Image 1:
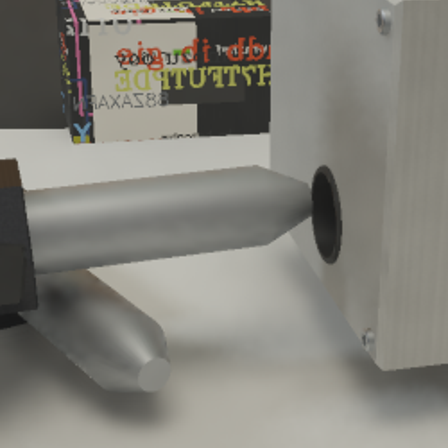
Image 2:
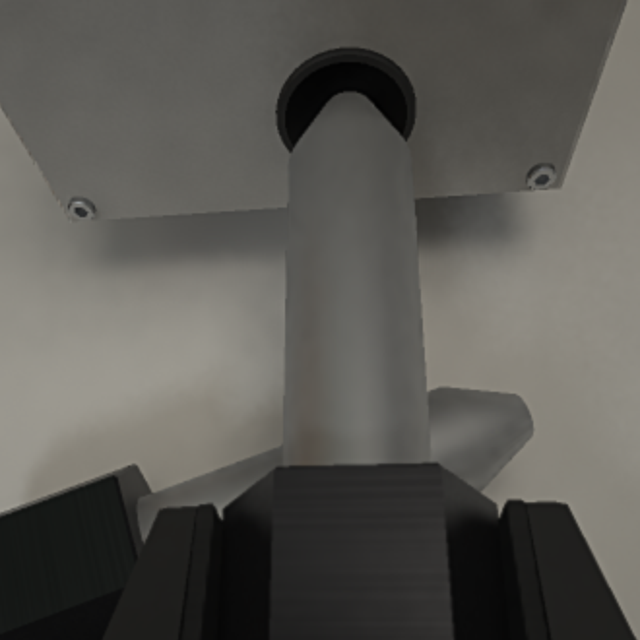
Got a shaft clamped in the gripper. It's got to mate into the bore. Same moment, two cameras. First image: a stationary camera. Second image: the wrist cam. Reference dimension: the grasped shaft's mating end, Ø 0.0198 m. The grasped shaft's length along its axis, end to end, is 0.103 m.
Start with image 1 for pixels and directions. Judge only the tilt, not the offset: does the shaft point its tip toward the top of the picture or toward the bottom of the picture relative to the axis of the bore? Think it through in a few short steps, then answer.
Tip at x=307, y=199
50 mm back along its center line: x=104, y=224
If it were straight, that would be at x=103, y=215
The difference has a component of 8.9 px toward the bottom of the picture
At about 4.25 px/mm, that's 8.9 / 4.25 = 2.1 mm
Its tail end leans asin(2.1 / 50) = 2° that way, so its tip points toward the top of the picture
Answer: Up

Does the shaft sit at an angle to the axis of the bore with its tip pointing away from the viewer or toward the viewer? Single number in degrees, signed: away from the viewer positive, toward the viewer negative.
-1

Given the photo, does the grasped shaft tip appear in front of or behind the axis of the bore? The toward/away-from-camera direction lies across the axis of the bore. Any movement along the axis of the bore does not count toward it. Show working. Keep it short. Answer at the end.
Image 1: tip at x=307, y=199, bore at x=323, y=215
Image 2: tip at x=348, y=114, bore at x=345, y=120
Let g be the gap along the axis, d the offset away from image 1's camera, and s the offset downward in image 1
s ≈ -4.1 mm
In image 1 it looks 3.5 mm out along the axis: 0.96 g + 0.27 d = 3.5
In image 2 it looks 0.5 mm across the axis (right is positive): -0.91 d + 0.41 s = 0.5
Solving: g = 4.3 mm, d = -2.4 mm
Answer: In front

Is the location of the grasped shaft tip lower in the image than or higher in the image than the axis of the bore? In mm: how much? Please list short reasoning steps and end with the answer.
Tip at x=307, y=199, bore at x=323, y=215
Gap along the axis ≈ 4.3 mm
Pushed straight in, it lands at x=324, y=198
Its miss has a component of 16.6 px toward the top of the picture
Scale that way ≈ 4.03 px/mm
Offset = 16.6 / 4.03 = 4.1 mm
Answer: 4.1 mm higher

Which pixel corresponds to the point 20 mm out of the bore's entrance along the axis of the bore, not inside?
x=245, y=221

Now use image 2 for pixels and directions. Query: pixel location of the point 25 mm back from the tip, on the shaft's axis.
x=351, y=236

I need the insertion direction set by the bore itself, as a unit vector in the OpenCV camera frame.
[0.02, -0.92, 0.38]

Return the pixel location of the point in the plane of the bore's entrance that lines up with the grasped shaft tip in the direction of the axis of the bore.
x=348, y=96
